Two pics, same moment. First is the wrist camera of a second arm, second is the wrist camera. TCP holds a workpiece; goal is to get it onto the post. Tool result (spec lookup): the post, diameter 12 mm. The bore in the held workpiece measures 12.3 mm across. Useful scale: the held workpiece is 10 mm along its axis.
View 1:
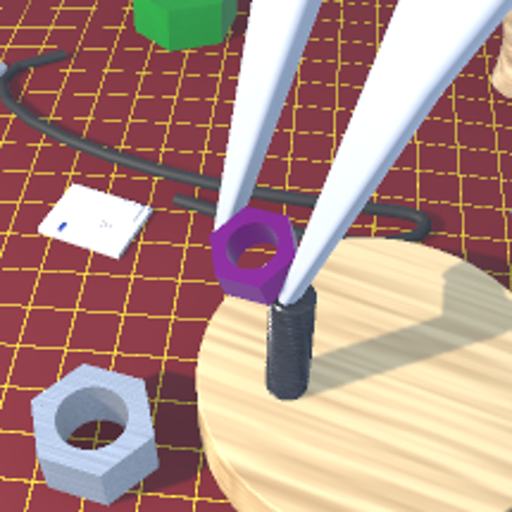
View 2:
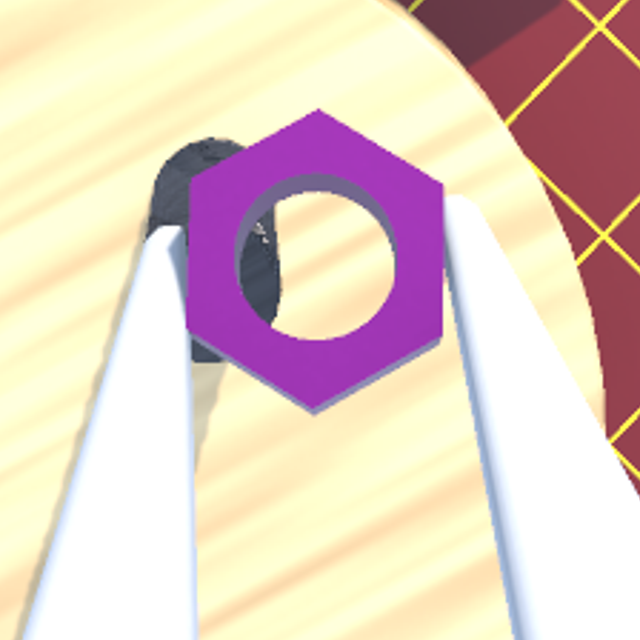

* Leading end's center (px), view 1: (261, 265)
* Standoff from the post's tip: 4.8 mm
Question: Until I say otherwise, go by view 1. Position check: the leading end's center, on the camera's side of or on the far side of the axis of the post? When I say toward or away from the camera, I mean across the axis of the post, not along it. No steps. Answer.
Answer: Far side
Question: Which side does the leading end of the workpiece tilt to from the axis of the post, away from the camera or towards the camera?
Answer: Away
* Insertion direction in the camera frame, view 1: [-0.01, 0.55, 0.83]
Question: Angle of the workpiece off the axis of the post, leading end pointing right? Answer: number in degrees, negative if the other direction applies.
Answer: +13
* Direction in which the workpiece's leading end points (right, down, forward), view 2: [0.03, 0.33, 0.94]
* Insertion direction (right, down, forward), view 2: [-0.01, 0.00, 1.00]
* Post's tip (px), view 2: (208, 293)
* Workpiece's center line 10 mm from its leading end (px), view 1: (252, 246)
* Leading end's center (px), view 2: (317, 270)
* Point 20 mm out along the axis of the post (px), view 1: (297, 237)
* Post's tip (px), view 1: (293, 294)
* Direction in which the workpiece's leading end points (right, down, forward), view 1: [0.23, 0.32, 0.92]
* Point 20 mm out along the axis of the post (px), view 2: (205, 361)
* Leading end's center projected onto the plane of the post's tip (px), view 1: (261, 278)
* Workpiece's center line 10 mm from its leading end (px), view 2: (315, 255)
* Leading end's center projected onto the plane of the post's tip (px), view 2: (315, 256)
